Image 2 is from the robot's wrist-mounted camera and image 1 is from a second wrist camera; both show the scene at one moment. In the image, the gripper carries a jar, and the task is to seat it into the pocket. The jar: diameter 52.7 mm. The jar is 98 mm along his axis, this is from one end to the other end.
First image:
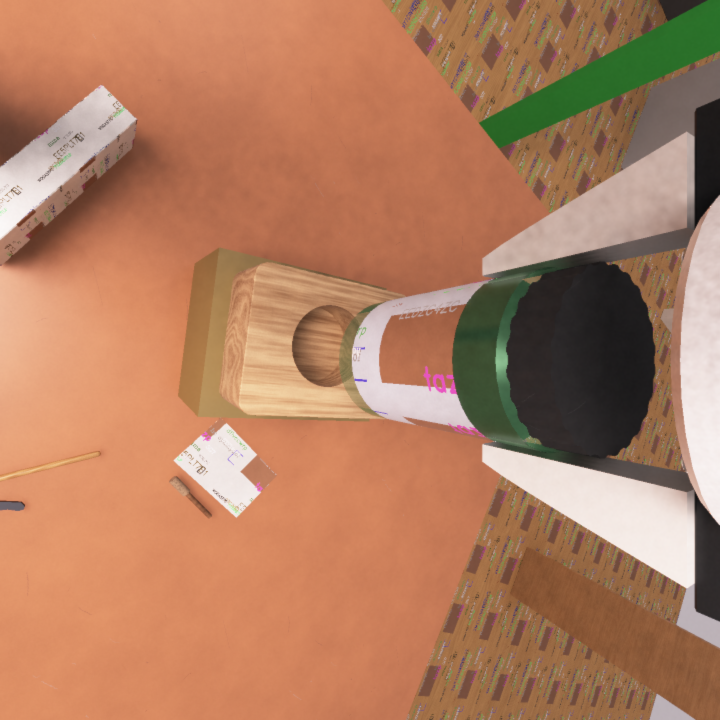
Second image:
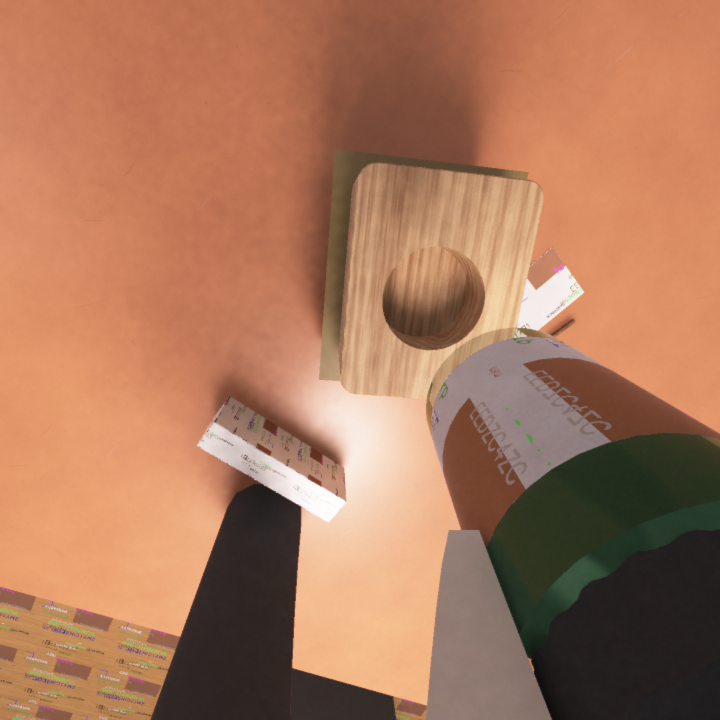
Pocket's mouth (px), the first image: x=330, y=346
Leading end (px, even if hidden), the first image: x=386, y=360
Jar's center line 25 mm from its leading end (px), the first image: x=422, y=360
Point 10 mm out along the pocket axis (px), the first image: x=337, y=347
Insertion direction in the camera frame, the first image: [-0.53, -0.08, 0.85]
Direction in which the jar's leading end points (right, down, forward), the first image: [-0.52, 0.00, 0.85]
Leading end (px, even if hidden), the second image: x=504, y=403
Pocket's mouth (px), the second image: x=433, y=300
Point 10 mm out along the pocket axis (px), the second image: x=438, y=303
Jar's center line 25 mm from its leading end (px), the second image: x=534, y=441
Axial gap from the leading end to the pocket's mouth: 0.0919 m
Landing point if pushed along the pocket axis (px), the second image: x=435, y=334
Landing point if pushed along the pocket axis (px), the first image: x=304, y=348
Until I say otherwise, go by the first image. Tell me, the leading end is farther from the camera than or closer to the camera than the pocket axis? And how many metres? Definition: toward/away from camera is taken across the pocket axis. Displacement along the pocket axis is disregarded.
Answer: 0.0185 m closer
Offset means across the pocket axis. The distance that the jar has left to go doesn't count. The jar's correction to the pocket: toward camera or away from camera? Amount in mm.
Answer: Away from camera, 18.5 mm.
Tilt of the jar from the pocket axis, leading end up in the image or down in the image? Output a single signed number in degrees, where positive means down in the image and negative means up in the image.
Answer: 5
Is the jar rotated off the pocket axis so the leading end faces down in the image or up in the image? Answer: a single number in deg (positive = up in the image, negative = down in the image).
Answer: -5
